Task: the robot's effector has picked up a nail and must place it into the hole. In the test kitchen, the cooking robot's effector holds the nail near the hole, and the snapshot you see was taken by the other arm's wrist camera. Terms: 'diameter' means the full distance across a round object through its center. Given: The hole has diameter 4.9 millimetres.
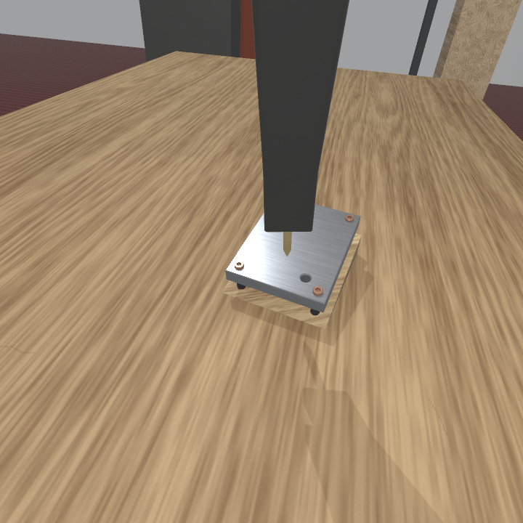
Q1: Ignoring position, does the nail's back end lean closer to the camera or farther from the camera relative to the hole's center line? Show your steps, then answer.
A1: Leading end at [287, 255]
10 mm back along its center line: [287, 243]
If it were straight, that would be at [287, 241]
The difference has a component of 2.5 px closer to the camera
At about 1.57 px/mm, that's 2.5 / 1.57 = 1.6 mm
Its back end leans asin(1.6 / 10) = 9° that way, so its leading end points farther from the camera
Answer: closer
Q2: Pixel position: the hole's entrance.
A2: [305, 277]
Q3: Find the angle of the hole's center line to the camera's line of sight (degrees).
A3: 39
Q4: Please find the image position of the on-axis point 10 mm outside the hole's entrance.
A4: [306, 265]
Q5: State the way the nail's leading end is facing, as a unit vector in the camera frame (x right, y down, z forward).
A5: [0.04, 0.53, 0.84]
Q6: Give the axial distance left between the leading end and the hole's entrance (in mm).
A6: 15.8
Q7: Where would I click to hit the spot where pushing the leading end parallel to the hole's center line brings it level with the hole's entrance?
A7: [286, 276]
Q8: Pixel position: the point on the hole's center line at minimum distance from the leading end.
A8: [307, 257]
